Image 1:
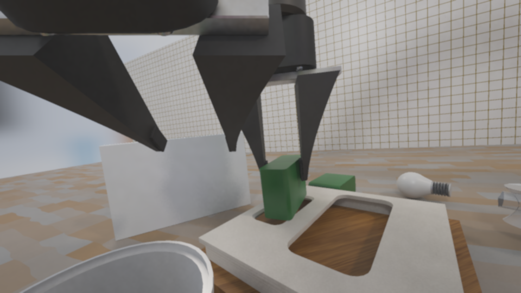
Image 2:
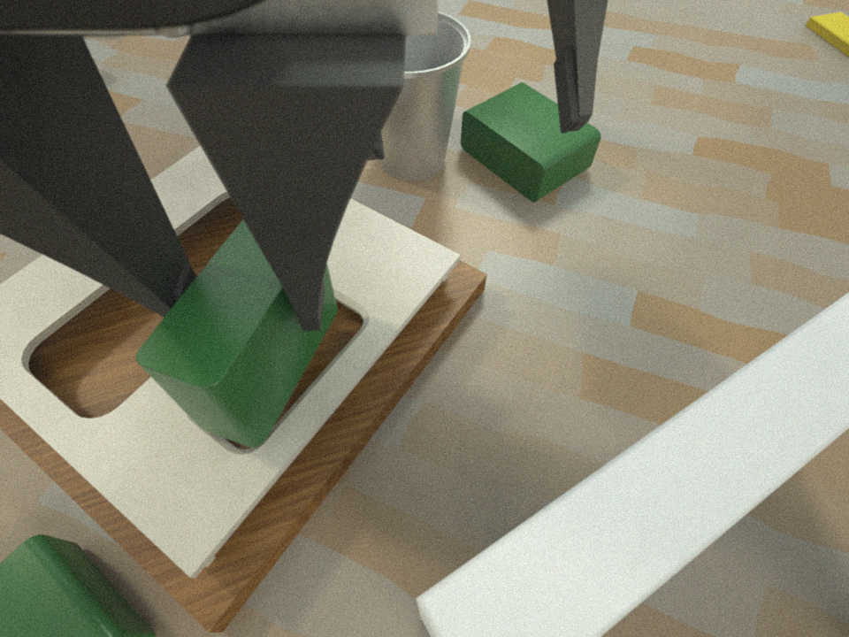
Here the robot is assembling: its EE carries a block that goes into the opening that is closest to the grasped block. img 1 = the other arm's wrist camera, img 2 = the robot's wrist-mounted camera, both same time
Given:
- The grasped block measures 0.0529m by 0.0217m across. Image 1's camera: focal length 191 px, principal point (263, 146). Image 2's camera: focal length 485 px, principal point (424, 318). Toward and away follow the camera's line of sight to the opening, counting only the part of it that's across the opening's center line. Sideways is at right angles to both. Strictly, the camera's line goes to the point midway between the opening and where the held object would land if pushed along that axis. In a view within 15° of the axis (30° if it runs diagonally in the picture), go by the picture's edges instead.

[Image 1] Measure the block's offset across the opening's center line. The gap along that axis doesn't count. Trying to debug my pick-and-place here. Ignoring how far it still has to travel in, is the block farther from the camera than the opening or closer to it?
Farther

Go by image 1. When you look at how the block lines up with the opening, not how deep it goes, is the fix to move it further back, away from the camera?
No

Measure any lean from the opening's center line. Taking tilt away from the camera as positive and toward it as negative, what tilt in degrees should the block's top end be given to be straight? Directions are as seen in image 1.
+2°

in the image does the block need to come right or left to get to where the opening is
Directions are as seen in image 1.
left

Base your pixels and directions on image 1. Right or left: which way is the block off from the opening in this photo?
It's off to the right.

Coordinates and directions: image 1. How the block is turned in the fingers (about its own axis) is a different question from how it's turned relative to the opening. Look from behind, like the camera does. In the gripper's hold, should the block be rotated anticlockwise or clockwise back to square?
It should be rotated anticlockwise by 20 degrees.

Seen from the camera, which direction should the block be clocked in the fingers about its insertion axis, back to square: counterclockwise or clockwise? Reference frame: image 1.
counterclockwise

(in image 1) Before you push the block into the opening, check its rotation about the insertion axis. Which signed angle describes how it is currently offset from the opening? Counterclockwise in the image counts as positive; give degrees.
+15°

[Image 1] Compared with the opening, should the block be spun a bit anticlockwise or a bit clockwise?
clockwise

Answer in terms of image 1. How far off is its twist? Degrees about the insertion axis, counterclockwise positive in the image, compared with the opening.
+15
